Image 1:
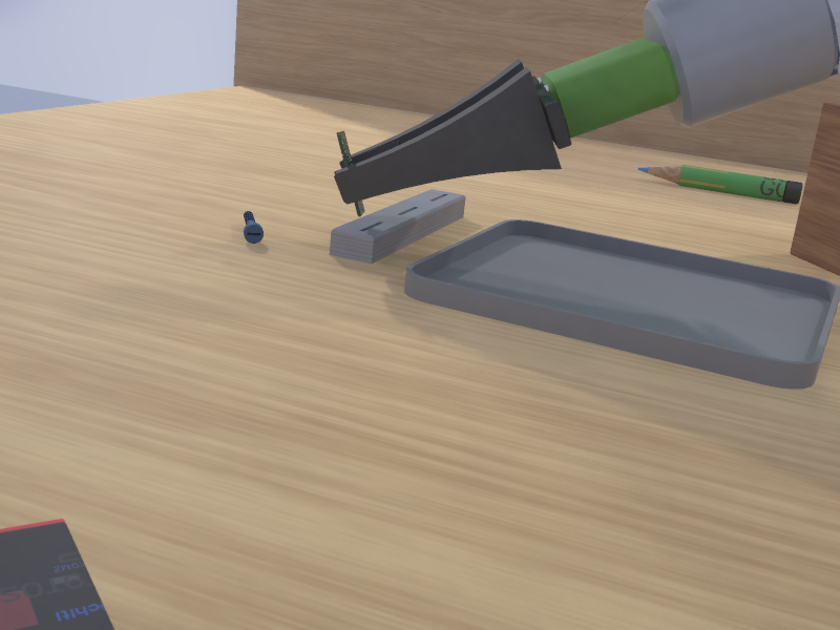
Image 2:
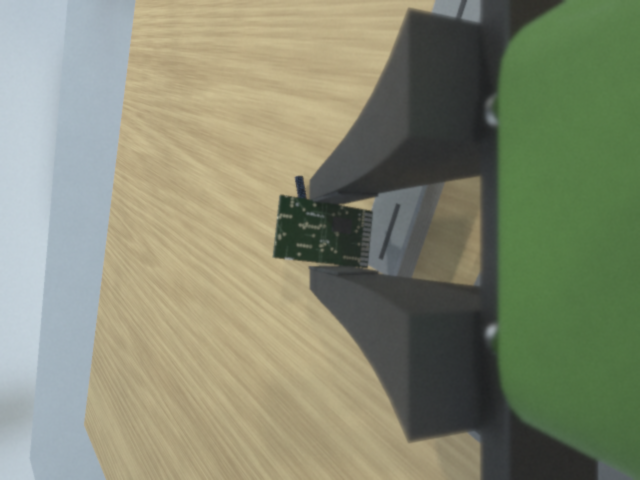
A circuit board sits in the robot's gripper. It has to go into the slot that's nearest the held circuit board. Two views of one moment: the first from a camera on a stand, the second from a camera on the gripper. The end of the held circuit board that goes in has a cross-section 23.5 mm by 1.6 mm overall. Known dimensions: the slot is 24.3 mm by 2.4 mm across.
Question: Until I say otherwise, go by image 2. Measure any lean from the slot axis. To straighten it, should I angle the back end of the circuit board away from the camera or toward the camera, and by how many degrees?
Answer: Toward the camera, 20.0 degrees
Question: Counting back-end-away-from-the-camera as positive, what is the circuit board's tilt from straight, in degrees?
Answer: 20.0 degrees
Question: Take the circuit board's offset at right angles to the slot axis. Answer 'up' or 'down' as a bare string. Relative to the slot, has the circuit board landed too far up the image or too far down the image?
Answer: down
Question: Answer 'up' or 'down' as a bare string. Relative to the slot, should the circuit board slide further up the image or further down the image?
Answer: up
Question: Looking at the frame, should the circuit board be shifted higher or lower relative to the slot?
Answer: Higher
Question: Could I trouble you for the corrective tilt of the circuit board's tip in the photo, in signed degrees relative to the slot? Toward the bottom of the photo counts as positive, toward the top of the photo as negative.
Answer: -6.6°
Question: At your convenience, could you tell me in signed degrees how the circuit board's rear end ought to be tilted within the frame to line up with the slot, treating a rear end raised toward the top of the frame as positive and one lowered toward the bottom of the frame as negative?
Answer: -6.6°
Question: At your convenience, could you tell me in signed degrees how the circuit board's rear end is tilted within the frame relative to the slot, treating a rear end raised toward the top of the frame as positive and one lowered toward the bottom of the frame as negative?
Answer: +6.6°
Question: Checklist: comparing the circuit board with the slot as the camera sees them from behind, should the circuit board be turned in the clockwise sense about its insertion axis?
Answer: Yes
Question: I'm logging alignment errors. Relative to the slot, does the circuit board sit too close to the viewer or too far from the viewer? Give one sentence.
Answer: It sits too far from the viewer.
